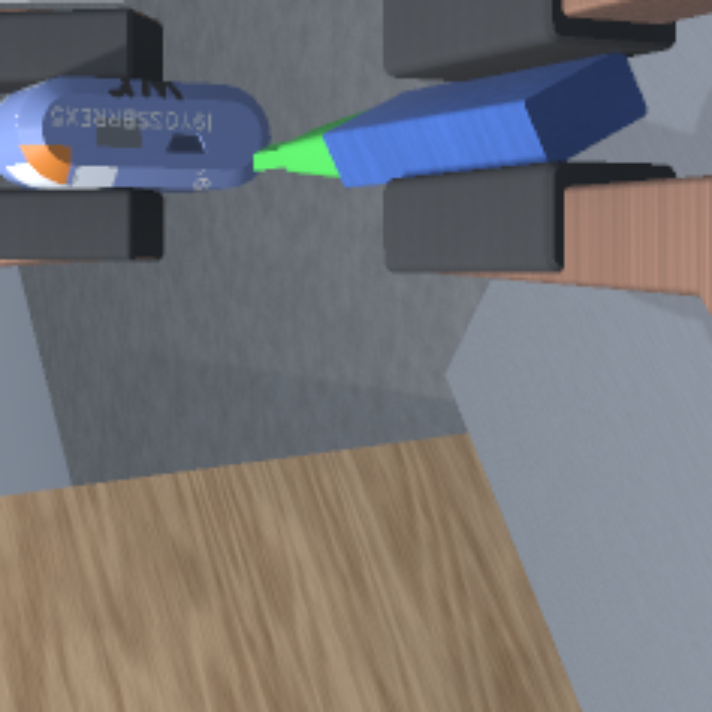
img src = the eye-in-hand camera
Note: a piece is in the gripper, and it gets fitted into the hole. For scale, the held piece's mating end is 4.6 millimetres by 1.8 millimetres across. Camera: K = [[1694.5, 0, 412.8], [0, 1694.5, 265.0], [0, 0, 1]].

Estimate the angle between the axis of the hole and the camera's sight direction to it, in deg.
22
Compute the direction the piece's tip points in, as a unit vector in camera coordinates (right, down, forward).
[-0.48, 0.00, 0.88]
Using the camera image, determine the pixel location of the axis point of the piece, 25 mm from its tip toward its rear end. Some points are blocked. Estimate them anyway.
x=363, y=141
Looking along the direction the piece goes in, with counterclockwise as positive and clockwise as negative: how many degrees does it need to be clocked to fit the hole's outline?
-27°
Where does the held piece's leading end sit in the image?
x=265, y=155
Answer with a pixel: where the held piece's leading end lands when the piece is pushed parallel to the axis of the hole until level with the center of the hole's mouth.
x=217, y=163
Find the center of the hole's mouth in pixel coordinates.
x=186, y=143
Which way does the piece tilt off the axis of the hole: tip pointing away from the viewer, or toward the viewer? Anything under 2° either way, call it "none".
none
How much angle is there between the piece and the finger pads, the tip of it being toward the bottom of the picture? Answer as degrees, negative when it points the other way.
0
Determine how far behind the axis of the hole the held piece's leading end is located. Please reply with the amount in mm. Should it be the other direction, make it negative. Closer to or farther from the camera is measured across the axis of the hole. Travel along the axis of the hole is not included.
3.5
